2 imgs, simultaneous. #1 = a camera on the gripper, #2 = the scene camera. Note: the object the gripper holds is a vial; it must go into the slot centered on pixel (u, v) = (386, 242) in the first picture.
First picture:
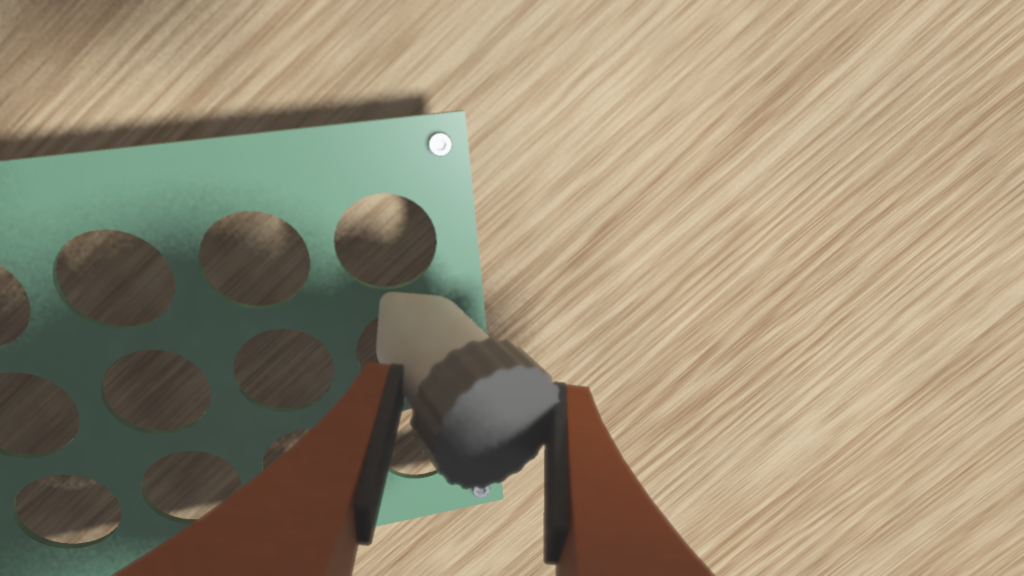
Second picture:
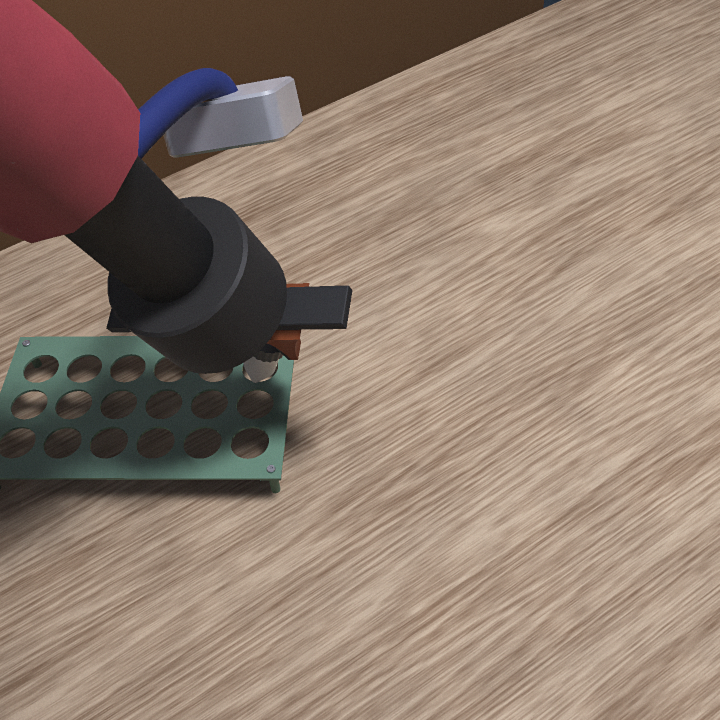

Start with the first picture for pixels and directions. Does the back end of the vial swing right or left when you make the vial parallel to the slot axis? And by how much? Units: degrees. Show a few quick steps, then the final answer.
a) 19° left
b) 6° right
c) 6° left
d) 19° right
Tip at (390, 301)
30 mm back along its center line: (456, 378)
If it were straight, that would be at (397, 379)
The difference has a component of 59.4 px right
At about 6.17 px/mm, that's 59.4 / 6.17 = 9.6 mm
Its back end leans asin(9.6 / 30) = 19° that way, so its tip points left
Final answer: a
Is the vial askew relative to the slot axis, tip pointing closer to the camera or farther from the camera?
Closer
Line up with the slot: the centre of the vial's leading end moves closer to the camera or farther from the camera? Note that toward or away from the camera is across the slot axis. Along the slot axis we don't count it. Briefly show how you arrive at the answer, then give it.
The first picture: tip at (390, 301), slot at (386, 242)
The second picture: tip at (254, 379), slot at (260, 367)
Let g be the gap along the axis, d the offset away from the first picture's camera, and s the offset to the right in the first picture
s ≈ -0.4 mm
In the first picture it looks 11.9 mm out along the axis: 0.33 g + 0.94 d = 11.9
In the second picture it looks -5.8 mm out along the axis: 0.64 g - 0.73 d - 0.26 s = -5.8
Solving: g = 3.7 mm, d = 11.4 mm
Final answer: Closer
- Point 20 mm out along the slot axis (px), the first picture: (390, 281)
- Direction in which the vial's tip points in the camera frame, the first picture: [-0.52, -0.41, 0.75]
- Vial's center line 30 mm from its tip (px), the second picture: (264, 350)
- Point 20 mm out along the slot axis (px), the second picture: (254, 344)
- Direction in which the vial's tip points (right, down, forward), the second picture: [-0.26, 0.52, 0.81]
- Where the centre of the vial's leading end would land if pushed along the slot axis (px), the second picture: (255, 383)
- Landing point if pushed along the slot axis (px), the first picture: (389, 294)
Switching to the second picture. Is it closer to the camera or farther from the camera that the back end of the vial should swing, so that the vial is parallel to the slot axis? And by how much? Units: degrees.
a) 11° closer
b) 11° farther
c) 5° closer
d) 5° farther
b
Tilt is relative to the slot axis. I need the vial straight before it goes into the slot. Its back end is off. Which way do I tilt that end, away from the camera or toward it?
Away from the camera.
